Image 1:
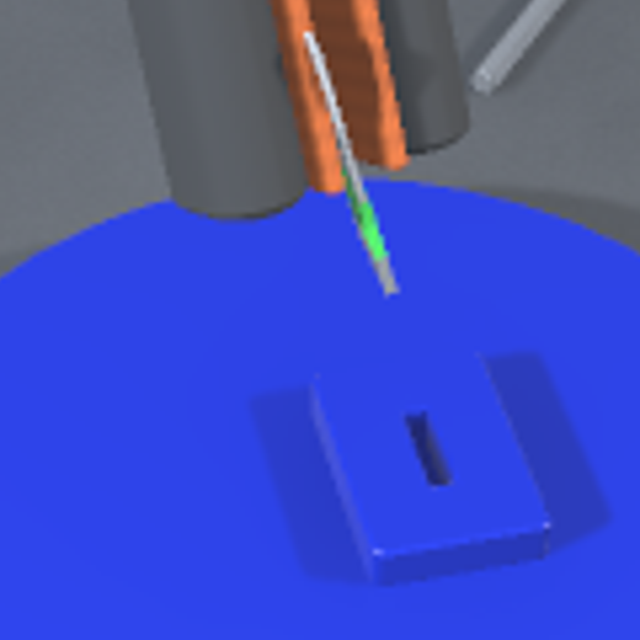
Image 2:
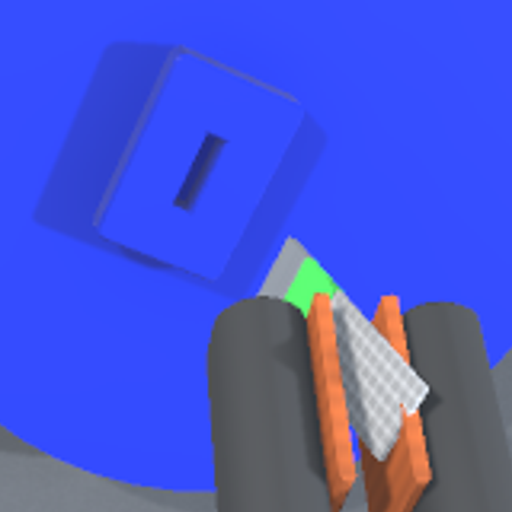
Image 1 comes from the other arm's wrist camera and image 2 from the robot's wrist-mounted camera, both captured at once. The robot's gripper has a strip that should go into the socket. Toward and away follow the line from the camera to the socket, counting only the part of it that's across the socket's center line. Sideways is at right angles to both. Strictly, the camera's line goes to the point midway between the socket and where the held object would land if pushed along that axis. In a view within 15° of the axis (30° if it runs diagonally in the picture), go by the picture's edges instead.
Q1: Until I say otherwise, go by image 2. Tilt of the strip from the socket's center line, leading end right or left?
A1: left
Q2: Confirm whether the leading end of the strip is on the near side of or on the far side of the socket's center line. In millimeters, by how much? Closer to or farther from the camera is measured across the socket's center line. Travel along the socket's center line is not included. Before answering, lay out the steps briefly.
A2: Image 2: leading end at (274, 271), socket at (198, 174)
Image 1: leading end at (379, 264), socket at (429, 445)
Let g be the gap along the axis, d the offset away from image 2's camera, and s the offset to the right in image 2
s ≈ 2.5 mm
In image 2 it looks 11.5 mm out along the axis: 0.34 g + 0.94 d - 0.03 s = 11.5
In image 1 it looks 14.1 mm out along the axis: 0.7 g + 0.23 d - 0.67 s = 14.1
Solving: g = 21.0 mm, d = 4.7 mm
Answer: far side, 4.7 mm
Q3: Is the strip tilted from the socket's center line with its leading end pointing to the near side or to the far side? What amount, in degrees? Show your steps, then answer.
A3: If it were straight, the strip would be seen about 26° from end-on
It's seen about 40° from end-on
Its tail end leans 40 - 26 = 14° to the far side, so its leading end points to the near side
Answer: near side, 14 degrees
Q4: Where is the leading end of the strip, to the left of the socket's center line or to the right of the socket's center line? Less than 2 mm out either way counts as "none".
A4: right
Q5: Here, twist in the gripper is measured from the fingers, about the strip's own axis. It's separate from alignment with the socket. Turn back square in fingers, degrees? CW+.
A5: -21°
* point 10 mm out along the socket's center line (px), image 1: (436, 361)
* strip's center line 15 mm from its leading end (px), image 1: (335, 127)
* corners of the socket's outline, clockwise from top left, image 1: (403, 412), (428, 408), (456, 480), (430, 484)
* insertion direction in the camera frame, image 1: [-0.07, 0.79, 0.61]
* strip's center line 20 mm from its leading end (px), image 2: (371, 387)
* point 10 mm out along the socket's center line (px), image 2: (213, 204)
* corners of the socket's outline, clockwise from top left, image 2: (207, 134), (225, 142), (190, 213), (172, 205)
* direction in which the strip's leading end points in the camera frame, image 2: [-0.31, -0.61, 0.73]
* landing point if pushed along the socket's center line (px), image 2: (237, 199)
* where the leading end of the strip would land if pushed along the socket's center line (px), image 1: (367, 447)
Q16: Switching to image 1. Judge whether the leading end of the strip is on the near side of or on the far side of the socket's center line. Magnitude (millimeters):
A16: near side, 0.8 mm
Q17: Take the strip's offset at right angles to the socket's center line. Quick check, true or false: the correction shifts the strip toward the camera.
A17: False
